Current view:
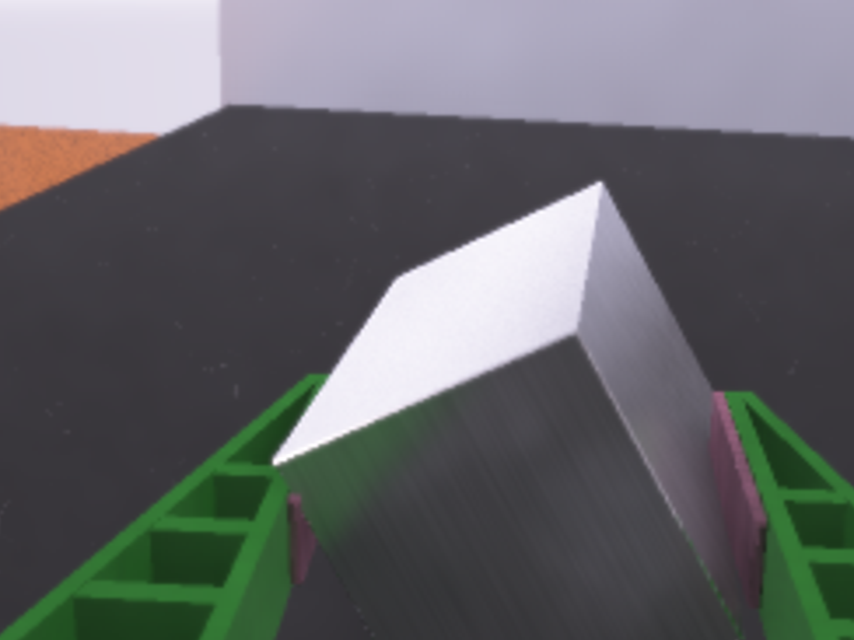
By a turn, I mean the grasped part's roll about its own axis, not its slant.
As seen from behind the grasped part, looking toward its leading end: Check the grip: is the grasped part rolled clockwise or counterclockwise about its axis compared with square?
counterclockwise

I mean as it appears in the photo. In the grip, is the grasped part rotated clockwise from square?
no

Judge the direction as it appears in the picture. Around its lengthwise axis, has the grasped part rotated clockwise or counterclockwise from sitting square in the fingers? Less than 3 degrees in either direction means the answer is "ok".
counterclockwise
